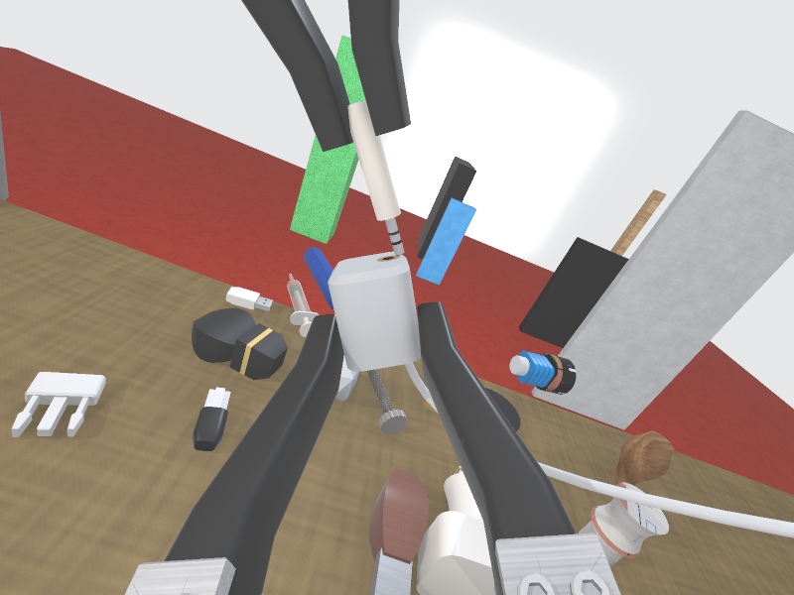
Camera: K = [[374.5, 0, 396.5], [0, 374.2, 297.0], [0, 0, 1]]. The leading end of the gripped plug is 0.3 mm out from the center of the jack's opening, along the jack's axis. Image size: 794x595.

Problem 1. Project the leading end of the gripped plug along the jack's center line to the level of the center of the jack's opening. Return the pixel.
(400, 255)
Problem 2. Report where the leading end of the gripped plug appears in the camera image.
(400, 254)
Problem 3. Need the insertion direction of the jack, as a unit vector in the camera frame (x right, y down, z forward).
[0.16, 0.93, 0.32]
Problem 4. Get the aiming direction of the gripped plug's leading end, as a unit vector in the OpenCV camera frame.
[0.27, 0.87, 0.42]
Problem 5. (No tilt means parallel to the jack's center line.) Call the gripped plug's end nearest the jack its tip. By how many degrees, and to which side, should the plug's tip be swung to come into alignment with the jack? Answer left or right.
6.7 degrees, left
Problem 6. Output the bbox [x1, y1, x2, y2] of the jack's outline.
[382, 256, 394, 260]
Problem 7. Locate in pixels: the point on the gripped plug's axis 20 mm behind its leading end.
(384, 198)
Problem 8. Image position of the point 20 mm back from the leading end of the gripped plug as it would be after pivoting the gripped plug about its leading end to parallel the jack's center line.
(390, 196)
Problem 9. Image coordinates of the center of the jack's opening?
(388, 258)
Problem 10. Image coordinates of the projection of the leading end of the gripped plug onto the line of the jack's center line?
(388, 257)
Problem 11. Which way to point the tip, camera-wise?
Toward the camera.
